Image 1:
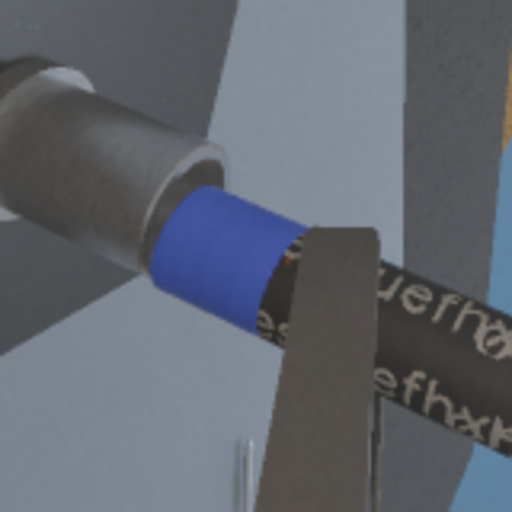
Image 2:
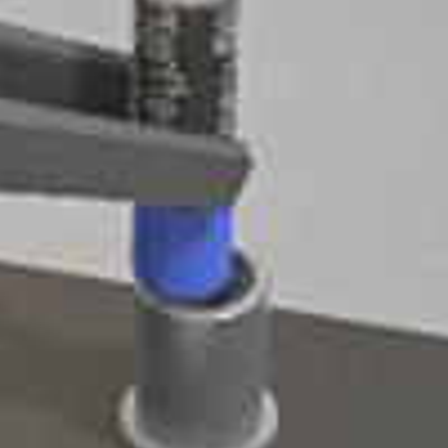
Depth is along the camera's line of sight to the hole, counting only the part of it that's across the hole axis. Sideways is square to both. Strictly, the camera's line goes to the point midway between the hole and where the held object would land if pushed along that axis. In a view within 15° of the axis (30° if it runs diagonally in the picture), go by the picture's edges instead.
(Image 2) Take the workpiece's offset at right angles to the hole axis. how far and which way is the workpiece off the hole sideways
3 mm left
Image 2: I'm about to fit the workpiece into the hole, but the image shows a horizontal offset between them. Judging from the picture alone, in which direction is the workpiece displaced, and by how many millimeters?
Left, 3 mm.
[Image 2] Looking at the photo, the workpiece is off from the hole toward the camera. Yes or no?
Yes
